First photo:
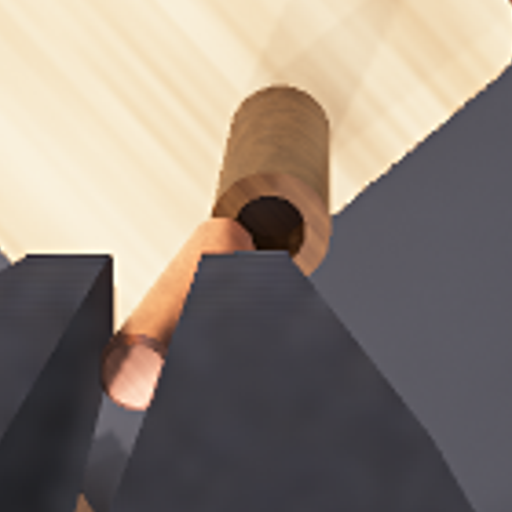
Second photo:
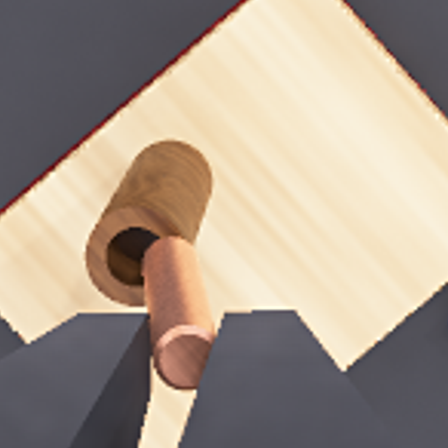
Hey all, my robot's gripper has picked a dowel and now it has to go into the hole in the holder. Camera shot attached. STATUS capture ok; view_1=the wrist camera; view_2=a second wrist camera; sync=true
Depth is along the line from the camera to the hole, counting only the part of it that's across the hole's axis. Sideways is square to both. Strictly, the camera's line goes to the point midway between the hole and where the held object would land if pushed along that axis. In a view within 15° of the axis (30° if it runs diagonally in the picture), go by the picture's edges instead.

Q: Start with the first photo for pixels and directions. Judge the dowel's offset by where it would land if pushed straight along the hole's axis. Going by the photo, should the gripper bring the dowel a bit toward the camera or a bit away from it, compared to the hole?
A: A bit toward the camera, 1.1 mm.
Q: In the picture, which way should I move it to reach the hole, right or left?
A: right
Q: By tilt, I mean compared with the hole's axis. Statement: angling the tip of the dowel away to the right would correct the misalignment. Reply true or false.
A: false
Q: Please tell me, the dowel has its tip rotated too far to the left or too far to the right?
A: Too far to the right.
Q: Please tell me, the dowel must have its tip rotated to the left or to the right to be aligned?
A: To the left.
